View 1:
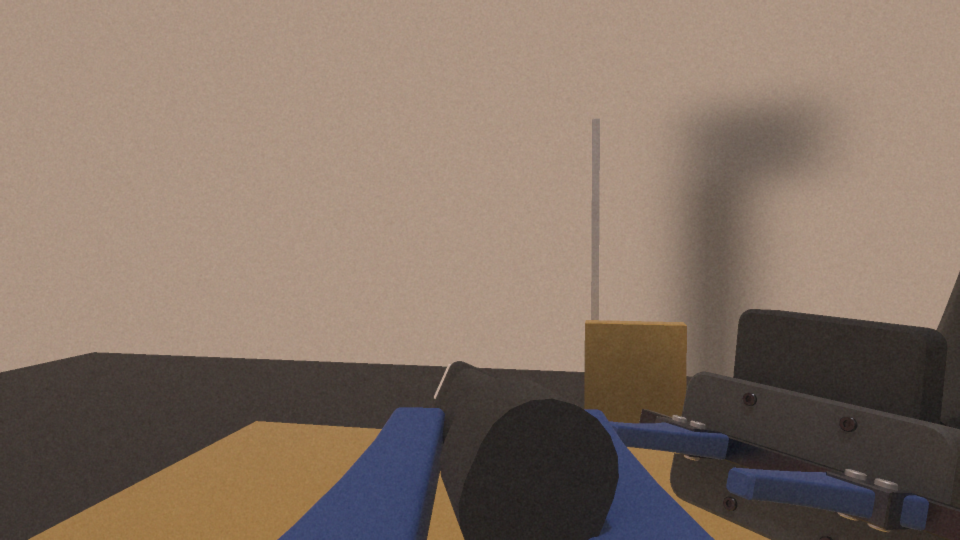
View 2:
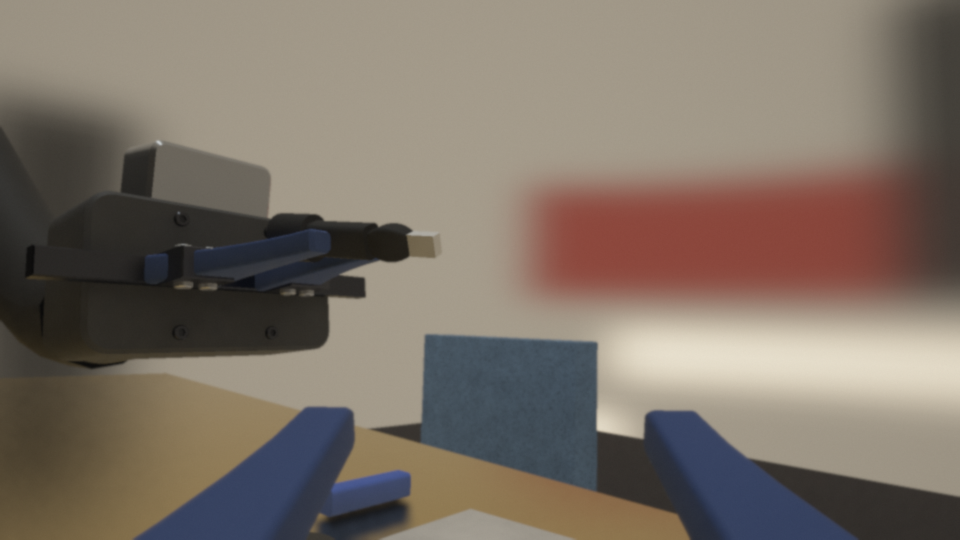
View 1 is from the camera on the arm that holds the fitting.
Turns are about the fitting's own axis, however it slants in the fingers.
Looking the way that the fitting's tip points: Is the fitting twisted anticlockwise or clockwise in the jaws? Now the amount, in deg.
24° clockwise
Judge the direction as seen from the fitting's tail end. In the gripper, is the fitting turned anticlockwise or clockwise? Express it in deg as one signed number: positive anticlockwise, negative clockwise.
-24
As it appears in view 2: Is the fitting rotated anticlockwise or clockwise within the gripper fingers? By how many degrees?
24° anticlockwise
